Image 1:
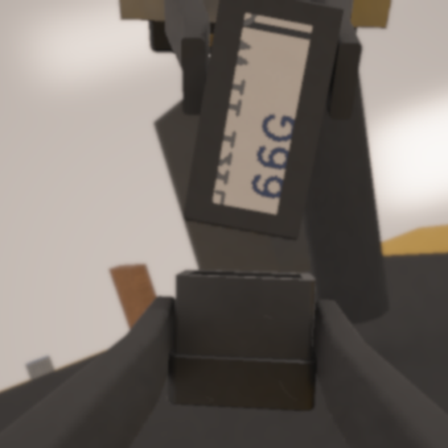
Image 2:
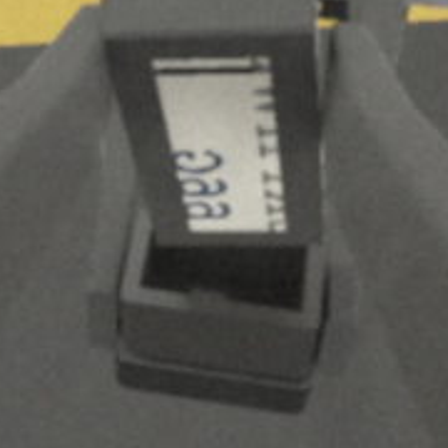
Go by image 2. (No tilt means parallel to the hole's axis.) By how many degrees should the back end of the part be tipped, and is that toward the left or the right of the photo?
9°, toward the right.
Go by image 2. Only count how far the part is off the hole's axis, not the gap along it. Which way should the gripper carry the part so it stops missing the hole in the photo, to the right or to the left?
It should carry it to the left.
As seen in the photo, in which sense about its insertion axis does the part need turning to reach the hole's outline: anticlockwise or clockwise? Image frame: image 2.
clockwise
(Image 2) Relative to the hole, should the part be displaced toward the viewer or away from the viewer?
Toward the viewer
